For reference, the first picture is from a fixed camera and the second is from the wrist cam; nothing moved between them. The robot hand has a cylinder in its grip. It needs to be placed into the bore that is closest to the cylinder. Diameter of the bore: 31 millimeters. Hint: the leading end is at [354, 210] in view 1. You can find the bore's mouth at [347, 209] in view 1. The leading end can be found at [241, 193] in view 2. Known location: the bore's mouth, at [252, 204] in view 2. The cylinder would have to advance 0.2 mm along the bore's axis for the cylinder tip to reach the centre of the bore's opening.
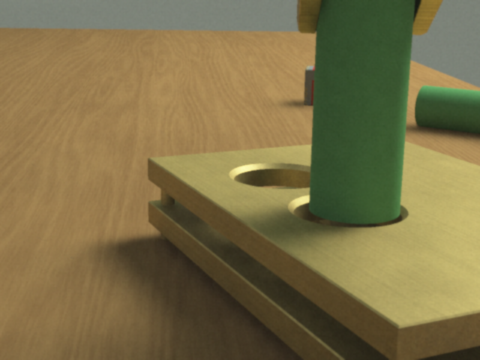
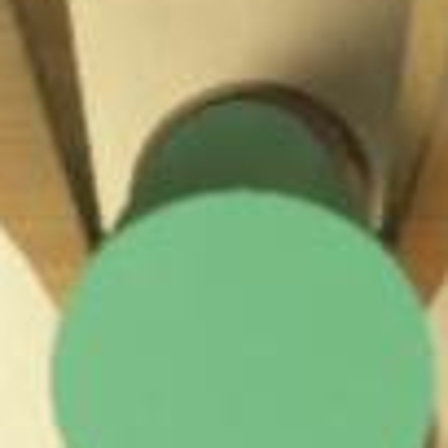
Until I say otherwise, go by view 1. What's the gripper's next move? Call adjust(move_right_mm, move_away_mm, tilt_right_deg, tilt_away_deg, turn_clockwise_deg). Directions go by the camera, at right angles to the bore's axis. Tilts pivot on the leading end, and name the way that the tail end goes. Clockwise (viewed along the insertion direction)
adjust(-1.8, 1.2, 0, 0, 0)
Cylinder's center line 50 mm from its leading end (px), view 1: [364, 31]
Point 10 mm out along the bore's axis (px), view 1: [349, 175]
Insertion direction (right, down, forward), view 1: [-0.02, 0.97, 0.25]
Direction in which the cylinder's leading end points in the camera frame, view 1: [-0.02, 0.97, 0.25]
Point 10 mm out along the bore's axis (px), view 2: [252, 215]
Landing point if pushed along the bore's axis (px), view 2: [241, 193]
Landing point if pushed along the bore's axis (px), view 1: [354, 210]
